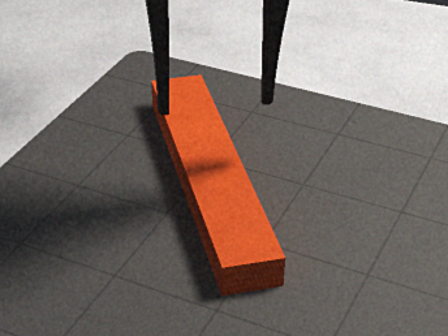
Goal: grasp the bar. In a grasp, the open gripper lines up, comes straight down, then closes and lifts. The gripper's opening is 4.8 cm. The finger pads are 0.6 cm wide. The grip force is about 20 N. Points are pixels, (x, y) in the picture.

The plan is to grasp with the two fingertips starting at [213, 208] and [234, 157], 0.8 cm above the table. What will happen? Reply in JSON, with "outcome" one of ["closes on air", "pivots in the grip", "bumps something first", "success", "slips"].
{"outcome": "bumps something first"}
